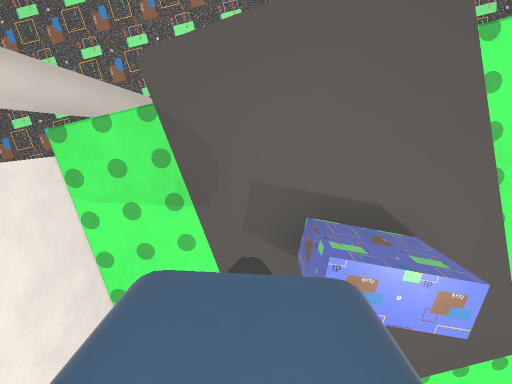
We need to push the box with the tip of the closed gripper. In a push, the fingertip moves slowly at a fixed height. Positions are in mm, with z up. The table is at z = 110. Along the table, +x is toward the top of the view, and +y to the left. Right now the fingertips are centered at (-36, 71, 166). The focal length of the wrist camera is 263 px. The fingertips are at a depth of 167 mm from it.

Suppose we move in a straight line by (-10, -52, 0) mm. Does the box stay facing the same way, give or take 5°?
Yes.

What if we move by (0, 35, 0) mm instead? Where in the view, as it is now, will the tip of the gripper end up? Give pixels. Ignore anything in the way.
(195, 260)

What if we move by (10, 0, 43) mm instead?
(248, 282)
